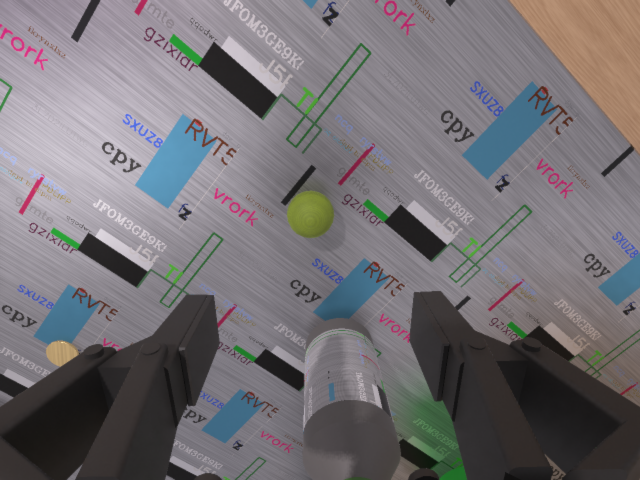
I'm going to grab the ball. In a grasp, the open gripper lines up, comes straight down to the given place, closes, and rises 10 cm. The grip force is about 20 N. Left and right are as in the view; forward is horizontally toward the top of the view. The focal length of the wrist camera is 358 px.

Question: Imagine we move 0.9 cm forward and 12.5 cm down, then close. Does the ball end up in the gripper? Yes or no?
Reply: Yes
